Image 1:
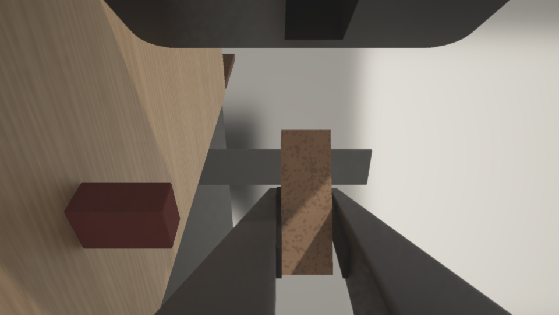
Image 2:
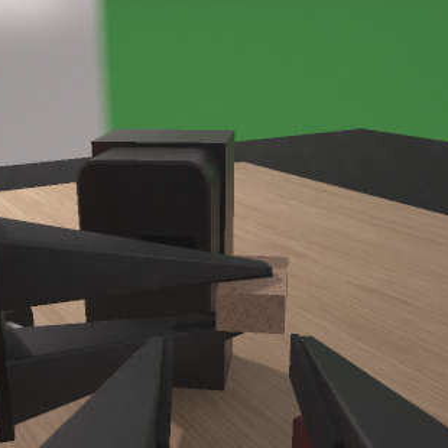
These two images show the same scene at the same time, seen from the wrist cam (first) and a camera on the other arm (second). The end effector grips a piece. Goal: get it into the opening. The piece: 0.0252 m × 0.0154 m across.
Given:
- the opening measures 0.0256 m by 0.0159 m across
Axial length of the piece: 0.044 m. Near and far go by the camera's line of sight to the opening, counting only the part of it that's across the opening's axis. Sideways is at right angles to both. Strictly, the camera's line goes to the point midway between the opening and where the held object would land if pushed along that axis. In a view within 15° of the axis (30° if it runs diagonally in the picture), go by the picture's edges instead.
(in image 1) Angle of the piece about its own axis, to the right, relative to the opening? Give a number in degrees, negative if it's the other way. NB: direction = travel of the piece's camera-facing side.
0.0
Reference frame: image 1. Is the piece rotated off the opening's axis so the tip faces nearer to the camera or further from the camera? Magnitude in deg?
0.0°
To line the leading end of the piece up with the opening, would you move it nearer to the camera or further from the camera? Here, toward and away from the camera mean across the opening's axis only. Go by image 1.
Nearer
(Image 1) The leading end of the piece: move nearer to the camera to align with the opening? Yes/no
Yes
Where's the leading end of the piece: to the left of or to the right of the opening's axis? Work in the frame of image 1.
Left
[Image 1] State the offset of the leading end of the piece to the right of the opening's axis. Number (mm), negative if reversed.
-4.7
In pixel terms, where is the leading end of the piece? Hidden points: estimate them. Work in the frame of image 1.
[303, 136]
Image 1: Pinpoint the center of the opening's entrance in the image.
[318, 16]
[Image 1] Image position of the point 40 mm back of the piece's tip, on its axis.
[304, 255]
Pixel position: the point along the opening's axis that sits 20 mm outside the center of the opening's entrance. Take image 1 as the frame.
[319, 99]
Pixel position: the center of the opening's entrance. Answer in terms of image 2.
[168, 251]
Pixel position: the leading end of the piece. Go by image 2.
[257, 273]
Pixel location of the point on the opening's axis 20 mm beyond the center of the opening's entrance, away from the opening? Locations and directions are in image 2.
[159, 265]
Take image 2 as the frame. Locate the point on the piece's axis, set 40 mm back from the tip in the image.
[250, 309]
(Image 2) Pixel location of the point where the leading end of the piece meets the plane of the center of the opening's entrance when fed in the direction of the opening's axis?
[260, 257]
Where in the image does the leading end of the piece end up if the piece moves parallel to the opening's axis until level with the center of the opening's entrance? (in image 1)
[302, 76]
